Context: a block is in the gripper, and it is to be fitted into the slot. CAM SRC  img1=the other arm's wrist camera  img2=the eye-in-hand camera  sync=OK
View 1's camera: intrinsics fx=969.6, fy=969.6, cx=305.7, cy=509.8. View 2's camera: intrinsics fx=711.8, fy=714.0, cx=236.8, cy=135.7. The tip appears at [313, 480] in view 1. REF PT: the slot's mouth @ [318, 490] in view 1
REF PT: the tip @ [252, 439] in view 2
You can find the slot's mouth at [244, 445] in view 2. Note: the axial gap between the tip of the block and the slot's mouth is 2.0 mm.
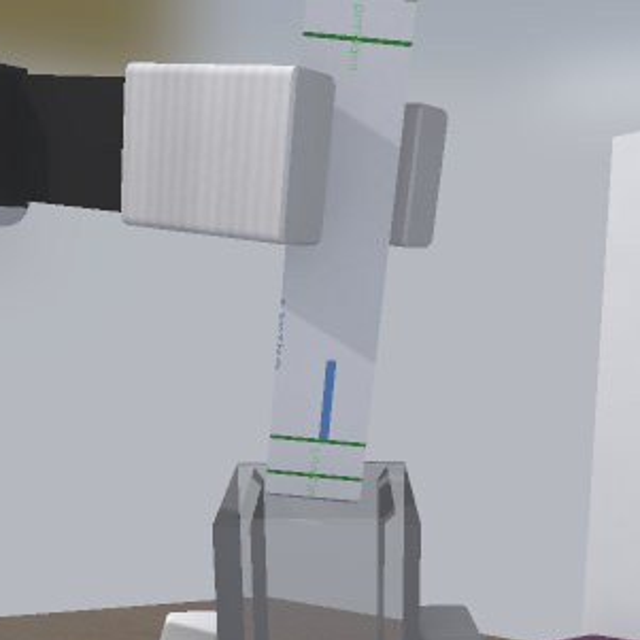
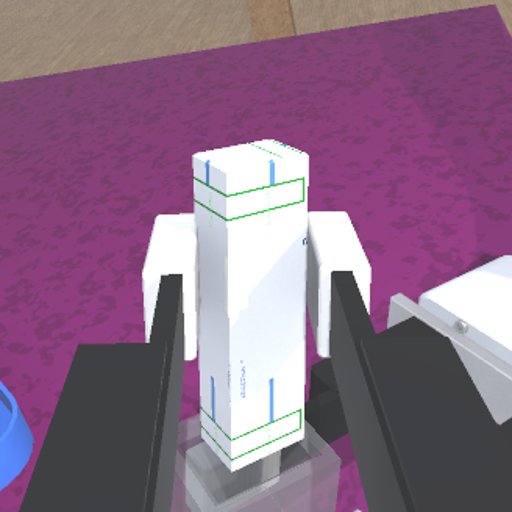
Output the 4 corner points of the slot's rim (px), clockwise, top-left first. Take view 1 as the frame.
[263, 469], [377, 468], [384, 514], [249, 515]
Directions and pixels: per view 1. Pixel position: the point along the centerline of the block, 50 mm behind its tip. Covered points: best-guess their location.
[345, 150]
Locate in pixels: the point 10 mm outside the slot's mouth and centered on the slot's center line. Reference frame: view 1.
[317, 429]
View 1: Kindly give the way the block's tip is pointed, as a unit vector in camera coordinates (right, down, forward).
[-0.09, 0.95, 0.31]
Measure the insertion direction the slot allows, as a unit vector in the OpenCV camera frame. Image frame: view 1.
[0.02, 0.96, 0.30]
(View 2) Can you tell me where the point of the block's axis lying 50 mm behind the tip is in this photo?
[251, 254]
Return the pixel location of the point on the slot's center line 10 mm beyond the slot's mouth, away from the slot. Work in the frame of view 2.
[246, 414]
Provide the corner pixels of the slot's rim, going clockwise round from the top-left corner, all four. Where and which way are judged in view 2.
[178, 439], [267, 401], [312, 452], [218, 498]
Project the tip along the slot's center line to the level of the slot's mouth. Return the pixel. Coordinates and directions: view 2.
[252, 445]
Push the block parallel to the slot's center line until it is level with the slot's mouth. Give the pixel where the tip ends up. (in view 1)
[313, 492]
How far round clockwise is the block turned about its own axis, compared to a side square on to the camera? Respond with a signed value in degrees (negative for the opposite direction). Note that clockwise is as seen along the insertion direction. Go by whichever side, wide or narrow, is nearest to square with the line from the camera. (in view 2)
-33
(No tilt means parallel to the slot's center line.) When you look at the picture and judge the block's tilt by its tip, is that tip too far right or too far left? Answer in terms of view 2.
The tip is too far right.
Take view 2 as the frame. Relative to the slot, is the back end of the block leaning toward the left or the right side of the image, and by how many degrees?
Toward the left side, 3 degrees
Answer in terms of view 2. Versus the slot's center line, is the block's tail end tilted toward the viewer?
No
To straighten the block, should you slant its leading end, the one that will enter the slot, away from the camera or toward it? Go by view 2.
away
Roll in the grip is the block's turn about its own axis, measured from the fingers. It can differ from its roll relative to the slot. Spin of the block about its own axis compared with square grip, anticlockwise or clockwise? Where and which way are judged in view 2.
Anticlockwise
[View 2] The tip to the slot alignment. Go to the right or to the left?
Left
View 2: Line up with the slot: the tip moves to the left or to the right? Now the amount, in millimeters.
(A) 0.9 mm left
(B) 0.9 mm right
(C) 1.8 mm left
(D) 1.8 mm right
C
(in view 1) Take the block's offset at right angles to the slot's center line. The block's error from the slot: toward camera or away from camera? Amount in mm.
Toward camera, 1.6 mm.
